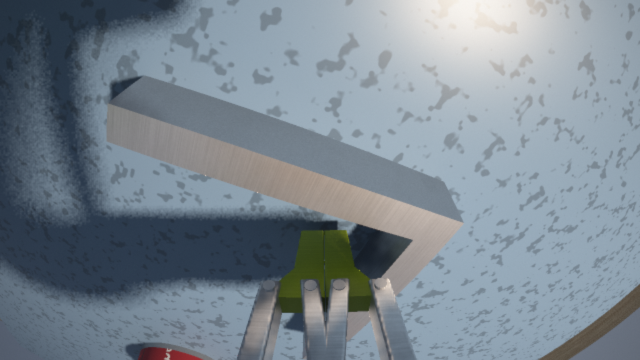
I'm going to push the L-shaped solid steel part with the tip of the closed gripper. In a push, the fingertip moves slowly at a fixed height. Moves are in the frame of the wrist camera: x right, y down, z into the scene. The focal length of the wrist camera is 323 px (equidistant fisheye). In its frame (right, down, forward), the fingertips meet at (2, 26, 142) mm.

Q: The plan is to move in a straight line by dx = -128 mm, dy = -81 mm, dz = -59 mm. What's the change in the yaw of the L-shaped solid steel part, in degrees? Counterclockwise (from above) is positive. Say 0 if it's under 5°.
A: 0
